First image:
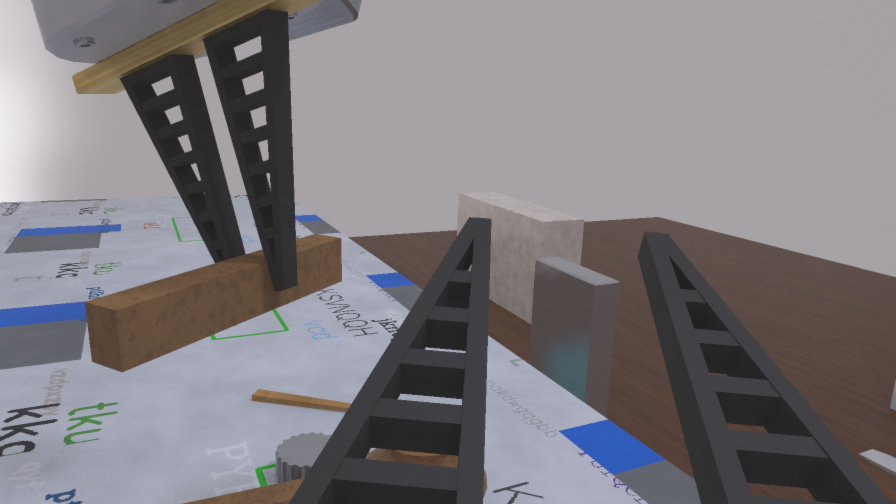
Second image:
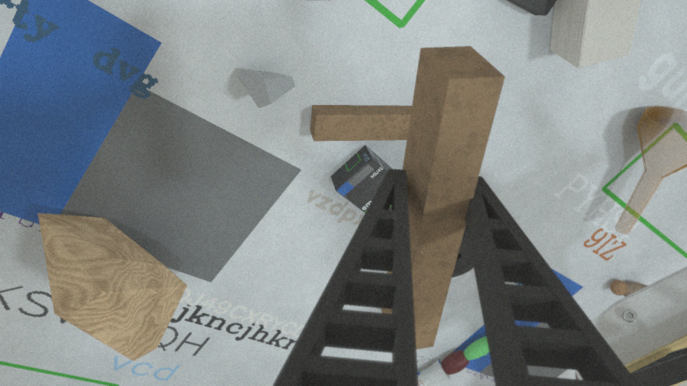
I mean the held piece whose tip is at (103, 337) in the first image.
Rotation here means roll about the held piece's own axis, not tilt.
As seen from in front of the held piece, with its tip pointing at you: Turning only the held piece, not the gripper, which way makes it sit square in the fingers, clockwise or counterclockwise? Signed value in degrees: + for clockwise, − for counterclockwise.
-17
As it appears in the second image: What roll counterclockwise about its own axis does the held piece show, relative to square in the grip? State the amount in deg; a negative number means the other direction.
17
